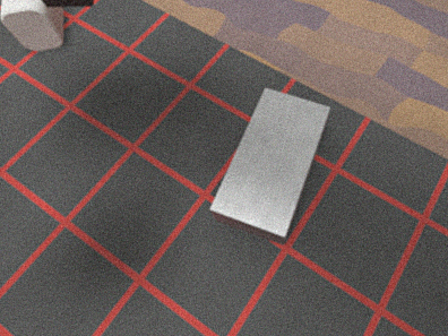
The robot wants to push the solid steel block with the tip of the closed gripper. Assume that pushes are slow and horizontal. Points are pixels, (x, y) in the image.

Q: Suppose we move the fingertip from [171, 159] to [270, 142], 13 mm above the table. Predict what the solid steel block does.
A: It slides, and turns clockwise by about 25° (seen from above).

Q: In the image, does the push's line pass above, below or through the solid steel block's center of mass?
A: Above it

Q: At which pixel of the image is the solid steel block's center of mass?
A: [274, 163]

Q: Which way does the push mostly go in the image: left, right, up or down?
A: right
